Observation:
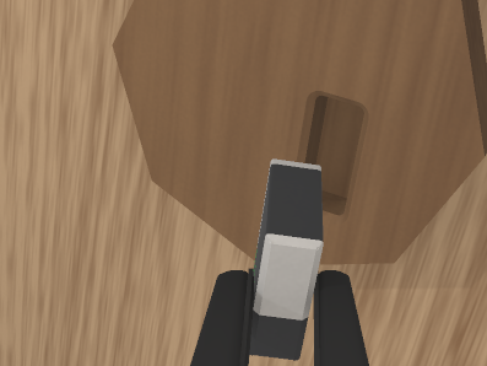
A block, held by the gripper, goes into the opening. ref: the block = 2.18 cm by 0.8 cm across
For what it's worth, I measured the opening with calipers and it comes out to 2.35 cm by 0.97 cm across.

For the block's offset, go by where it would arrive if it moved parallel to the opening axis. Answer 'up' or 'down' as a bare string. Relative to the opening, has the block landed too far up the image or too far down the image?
up
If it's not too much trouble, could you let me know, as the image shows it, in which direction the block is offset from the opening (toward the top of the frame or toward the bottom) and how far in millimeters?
Toward the top of the frame, 0.9 mm
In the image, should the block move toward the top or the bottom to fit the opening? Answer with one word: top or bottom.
bottom
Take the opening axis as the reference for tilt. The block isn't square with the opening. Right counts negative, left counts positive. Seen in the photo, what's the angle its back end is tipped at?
-21°
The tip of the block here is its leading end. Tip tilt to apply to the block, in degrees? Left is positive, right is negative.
-21°
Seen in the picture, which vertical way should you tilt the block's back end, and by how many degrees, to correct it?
Up, 6°
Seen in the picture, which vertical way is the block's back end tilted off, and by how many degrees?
Down, 6°
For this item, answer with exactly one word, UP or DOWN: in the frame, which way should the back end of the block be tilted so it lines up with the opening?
UP
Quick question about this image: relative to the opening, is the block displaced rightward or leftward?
It's displaced rightward.
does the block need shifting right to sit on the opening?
no
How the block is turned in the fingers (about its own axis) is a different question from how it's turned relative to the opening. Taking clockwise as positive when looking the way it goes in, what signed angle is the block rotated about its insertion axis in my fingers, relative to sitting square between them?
9°
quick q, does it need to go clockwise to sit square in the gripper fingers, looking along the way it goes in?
no
